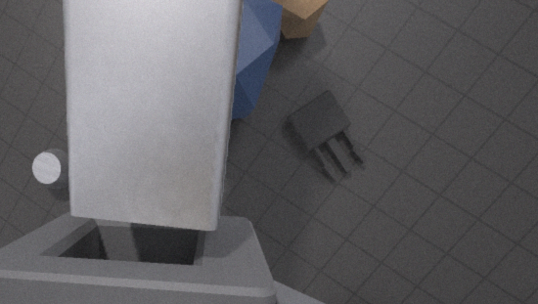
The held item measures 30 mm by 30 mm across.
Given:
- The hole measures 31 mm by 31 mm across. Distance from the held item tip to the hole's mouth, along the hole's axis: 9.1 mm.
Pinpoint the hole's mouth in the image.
(135, 236)

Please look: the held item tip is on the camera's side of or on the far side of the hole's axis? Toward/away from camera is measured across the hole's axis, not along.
Camera's side

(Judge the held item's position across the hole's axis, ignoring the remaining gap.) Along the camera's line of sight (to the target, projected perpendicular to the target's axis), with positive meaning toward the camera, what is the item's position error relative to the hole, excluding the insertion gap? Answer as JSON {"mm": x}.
{"mm": 5.5}

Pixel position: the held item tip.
(155, 205)

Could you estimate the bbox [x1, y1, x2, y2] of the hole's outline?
[50, 218, 199, 261]

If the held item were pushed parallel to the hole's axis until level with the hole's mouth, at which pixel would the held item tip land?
(155, 242)

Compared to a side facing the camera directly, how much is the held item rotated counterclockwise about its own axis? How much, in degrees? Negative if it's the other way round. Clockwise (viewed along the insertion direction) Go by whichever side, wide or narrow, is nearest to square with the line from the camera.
-11.9

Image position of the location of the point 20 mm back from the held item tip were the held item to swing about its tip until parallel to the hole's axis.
(155, 114)

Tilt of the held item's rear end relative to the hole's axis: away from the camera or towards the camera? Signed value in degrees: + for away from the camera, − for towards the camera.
-2.0

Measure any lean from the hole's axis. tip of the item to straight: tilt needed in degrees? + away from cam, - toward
-2.0°

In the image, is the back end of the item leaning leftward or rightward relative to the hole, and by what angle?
Rightward, 2.5°

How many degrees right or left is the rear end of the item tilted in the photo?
2.5° right.

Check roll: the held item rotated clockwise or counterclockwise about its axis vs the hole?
Clockwise
